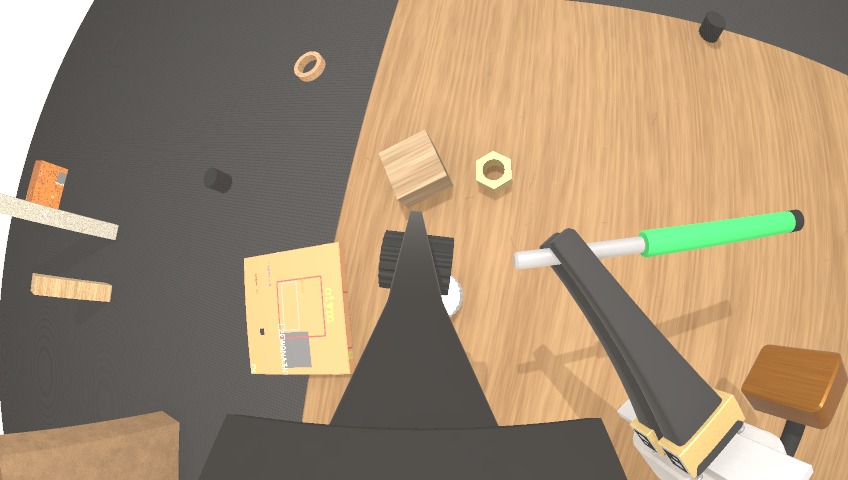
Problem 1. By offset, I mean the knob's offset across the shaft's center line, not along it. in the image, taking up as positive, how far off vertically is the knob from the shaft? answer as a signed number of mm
+0.7 mm
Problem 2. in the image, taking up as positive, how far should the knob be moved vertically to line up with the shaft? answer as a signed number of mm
-0.7 mm
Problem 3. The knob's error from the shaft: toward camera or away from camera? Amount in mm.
Toward camera, 3.1 mm.
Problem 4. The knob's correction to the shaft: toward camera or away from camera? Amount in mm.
Away from camera, 3.1 mm.
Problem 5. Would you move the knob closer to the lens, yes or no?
No
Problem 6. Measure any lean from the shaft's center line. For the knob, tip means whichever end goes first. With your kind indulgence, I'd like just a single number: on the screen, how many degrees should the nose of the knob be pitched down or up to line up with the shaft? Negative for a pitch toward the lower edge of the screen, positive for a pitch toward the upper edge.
+13°
